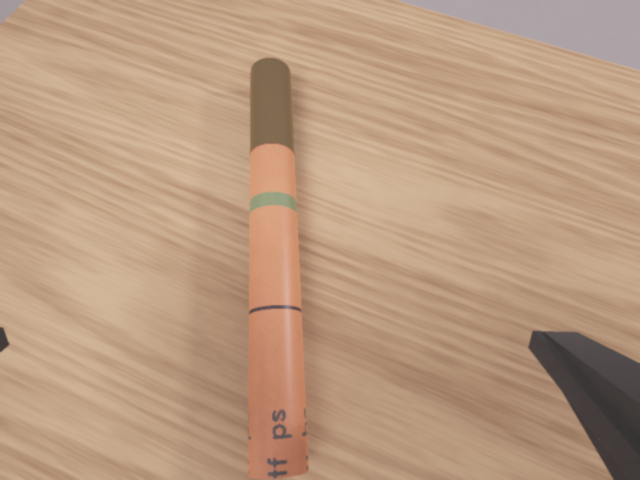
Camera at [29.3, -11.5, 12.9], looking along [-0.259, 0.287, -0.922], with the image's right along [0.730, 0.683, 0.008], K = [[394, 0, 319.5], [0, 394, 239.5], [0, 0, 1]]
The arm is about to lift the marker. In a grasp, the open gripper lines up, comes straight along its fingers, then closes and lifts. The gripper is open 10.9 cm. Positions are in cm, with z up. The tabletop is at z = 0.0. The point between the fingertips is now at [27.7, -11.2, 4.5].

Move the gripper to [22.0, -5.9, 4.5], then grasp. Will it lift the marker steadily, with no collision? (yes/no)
no
